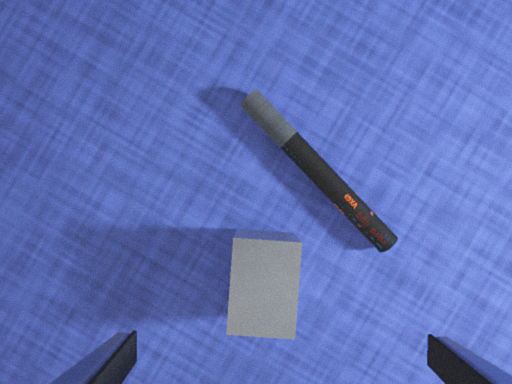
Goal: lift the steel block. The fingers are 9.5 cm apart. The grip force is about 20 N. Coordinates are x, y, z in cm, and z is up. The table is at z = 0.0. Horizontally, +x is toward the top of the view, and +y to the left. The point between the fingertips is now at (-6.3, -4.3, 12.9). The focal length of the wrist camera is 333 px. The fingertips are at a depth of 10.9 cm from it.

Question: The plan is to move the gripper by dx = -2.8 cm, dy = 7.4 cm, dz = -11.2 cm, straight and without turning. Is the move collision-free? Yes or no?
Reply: No

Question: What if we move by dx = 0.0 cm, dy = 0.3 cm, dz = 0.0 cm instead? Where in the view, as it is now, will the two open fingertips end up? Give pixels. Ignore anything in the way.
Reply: (126, 346) and (416, 349)

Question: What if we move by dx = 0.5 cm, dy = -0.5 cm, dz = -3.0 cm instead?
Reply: (175, 298) and (402, 301)

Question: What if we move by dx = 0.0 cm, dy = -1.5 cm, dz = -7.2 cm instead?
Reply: (211, 283) and (385, 285)
